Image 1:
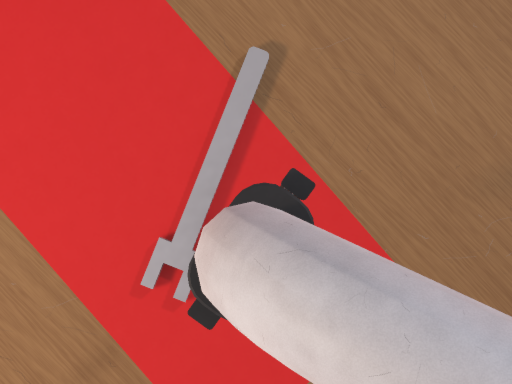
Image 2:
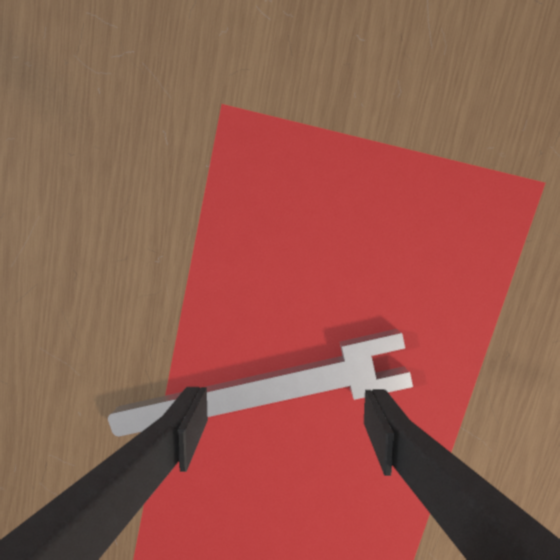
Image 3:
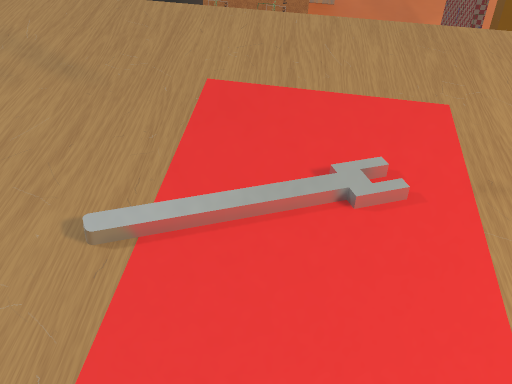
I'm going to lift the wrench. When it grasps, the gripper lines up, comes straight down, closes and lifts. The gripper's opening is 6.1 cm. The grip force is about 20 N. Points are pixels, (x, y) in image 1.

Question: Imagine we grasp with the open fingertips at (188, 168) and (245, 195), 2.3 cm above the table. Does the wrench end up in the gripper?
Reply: No.
